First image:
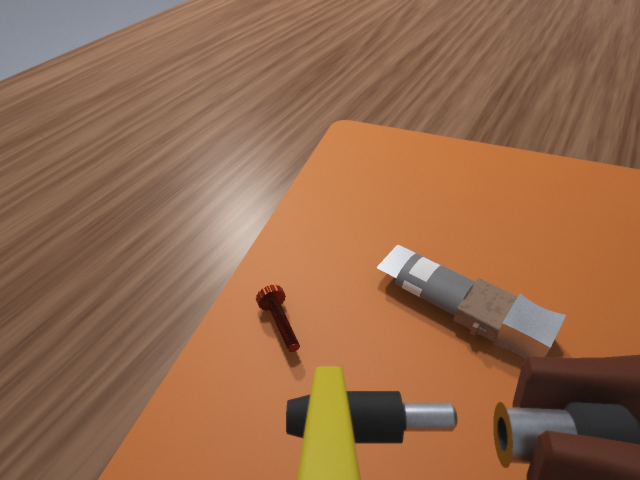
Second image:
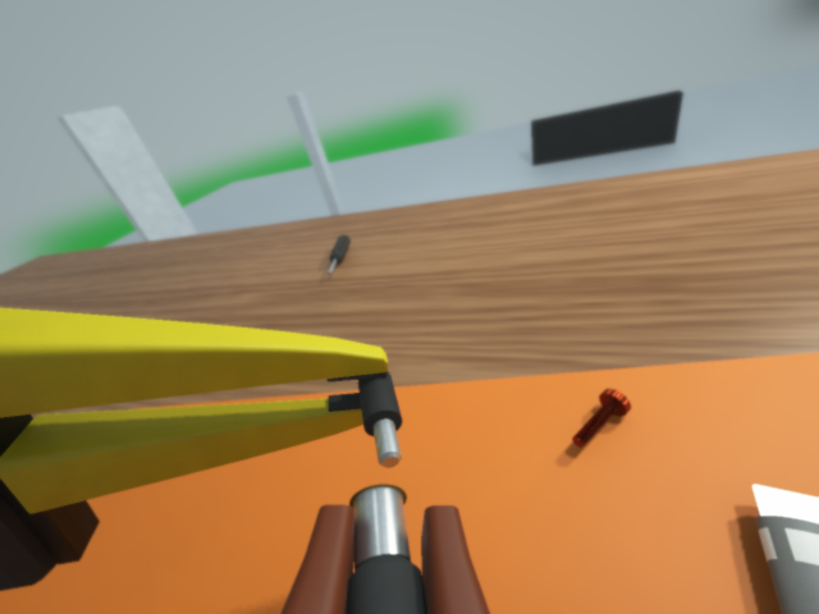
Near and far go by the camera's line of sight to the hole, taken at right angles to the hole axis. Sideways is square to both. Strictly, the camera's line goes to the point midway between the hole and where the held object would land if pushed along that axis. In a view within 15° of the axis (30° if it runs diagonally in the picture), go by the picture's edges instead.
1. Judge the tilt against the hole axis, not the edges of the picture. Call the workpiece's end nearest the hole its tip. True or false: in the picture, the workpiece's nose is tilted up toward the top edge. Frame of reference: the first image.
True
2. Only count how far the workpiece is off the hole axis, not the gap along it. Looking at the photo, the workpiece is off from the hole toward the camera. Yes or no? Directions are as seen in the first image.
No
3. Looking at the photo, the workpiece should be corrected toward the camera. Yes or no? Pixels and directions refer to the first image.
Yes
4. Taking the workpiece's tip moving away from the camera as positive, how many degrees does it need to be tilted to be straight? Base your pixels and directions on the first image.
-2°
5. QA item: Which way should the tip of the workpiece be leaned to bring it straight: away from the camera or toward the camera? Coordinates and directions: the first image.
The tip should be leaned 2° toward the camera.
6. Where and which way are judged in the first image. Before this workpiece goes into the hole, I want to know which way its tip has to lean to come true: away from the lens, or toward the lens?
Toward the lens
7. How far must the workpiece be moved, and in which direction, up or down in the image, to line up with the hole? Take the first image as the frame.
3 mm down
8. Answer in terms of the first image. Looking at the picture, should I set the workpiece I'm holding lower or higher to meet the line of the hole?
lower
